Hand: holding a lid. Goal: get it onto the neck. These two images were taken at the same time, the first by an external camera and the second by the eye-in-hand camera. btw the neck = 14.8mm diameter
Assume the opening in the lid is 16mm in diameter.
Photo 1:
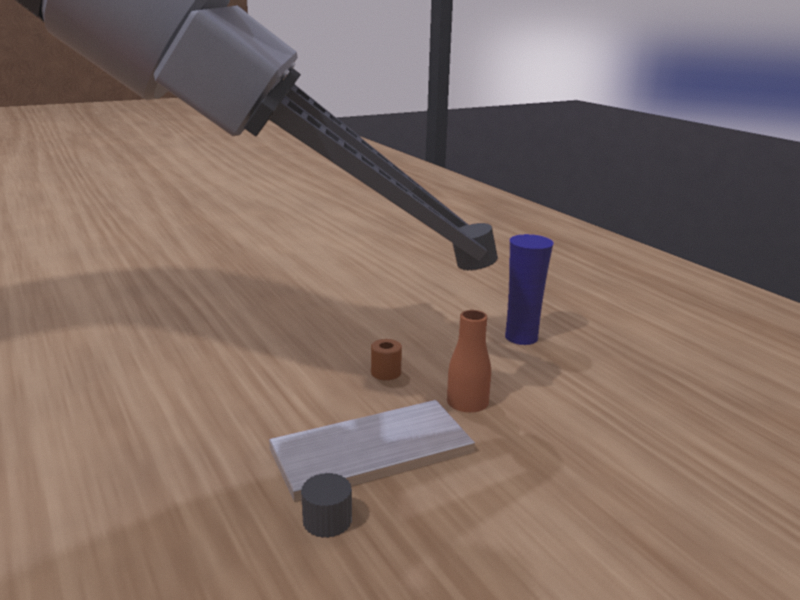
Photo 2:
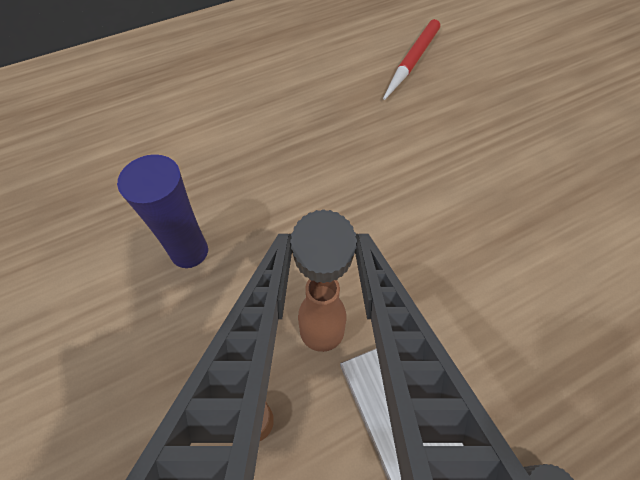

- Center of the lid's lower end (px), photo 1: x=477, y=261
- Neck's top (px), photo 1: x=473, y=315
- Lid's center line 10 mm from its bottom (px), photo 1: x=474, y=244
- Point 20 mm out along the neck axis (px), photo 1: x=476, y=281
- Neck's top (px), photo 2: x=322, y=288
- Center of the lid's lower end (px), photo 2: x=323, y=253
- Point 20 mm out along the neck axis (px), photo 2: x=322, y=267
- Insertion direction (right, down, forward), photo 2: [0.00, 0.51, 0.86]
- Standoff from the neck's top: 31.1 mm
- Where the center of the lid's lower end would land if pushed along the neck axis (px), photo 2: x=322, y=288
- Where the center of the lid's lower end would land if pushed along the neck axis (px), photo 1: x=473, y=315

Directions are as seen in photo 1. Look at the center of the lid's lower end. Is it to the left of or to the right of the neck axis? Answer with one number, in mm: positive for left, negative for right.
0.0

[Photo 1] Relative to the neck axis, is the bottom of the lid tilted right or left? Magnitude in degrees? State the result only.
Right, 14.5 degrees

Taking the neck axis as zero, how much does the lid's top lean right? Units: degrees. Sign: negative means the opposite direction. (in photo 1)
-14.5

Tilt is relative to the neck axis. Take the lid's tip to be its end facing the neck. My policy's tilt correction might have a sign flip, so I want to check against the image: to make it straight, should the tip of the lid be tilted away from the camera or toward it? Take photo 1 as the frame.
The tip should be tilted toward the camera.
